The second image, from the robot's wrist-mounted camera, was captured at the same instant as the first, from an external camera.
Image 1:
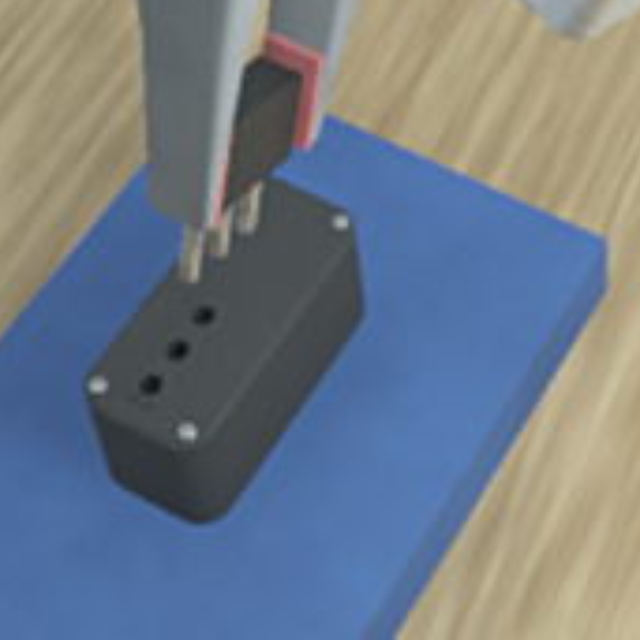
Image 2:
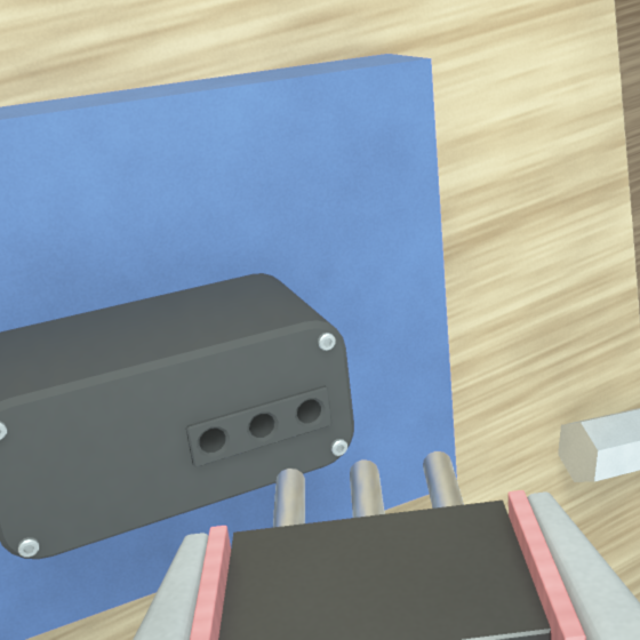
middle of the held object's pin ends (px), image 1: (216, 251)
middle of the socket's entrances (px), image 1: (176, 348)
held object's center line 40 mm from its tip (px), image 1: (235, 118)
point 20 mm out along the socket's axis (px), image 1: (166, 308)
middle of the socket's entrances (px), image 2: (262, 427)
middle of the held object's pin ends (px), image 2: (364, 472)
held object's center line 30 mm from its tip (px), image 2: (377, 597)
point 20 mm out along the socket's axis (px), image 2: (291, 466)
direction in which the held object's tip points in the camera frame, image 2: [-0.07, -0.34, 0.94]
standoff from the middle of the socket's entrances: 62.4 mm
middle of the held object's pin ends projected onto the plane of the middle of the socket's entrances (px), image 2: (249, 341)
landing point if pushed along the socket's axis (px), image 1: (244, 383)
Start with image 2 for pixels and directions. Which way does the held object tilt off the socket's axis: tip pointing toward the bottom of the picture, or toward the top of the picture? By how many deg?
up, 1°
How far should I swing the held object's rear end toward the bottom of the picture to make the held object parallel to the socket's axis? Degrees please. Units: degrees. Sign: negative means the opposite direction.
-1
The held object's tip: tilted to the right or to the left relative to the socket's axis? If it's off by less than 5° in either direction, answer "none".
right
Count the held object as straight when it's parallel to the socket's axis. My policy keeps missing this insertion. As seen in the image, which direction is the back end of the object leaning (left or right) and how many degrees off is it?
Left, 21 degrees
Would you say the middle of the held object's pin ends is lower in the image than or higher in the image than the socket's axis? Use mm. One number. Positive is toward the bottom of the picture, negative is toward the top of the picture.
-22.0
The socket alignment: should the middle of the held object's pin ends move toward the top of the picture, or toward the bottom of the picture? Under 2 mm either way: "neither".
down
